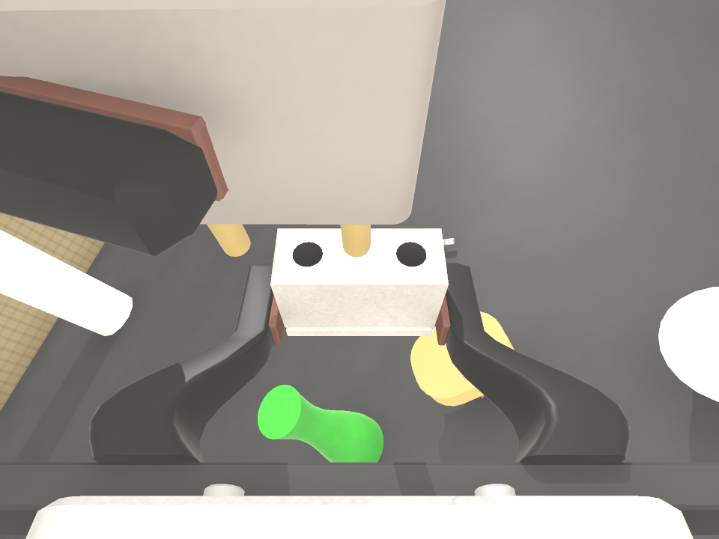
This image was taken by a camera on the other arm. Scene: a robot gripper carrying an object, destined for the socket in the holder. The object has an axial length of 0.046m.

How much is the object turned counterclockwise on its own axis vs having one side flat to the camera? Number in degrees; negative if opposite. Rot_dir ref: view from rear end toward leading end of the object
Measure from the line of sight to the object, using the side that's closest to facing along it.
-20
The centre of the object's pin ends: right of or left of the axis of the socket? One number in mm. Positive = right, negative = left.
-10.4
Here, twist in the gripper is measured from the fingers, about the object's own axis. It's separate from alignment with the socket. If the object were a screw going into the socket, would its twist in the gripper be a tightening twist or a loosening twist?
It would be a loosening twist of 16 degrees.
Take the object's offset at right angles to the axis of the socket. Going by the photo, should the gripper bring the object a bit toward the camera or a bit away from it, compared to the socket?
A bit away from the camera, 3.7 mm.
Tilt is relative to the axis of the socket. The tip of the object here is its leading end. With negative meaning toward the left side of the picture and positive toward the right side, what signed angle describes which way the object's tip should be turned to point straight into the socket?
-2°
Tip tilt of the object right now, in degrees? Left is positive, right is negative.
-2°
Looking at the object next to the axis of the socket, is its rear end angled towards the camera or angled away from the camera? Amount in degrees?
towards, 8°
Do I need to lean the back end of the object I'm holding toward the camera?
No.
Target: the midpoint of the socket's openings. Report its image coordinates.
[359, 254]
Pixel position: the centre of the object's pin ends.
[296, 246]
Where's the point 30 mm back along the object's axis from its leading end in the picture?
[250, 99]
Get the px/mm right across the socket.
5.4
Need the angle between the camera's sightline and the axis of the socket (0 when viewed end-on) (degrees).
35°
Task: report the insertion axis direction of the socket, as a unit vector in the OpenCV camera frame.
[0.00, 0.54, 0.84]
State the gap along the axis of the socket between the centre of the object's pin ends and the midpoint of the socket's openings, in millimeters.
9.3 mm
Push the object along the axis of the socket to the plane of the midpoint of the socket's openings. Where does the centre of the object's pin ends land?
[303, 277]
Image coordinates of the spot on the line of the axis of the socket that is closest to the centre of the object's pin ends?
[359, 222]
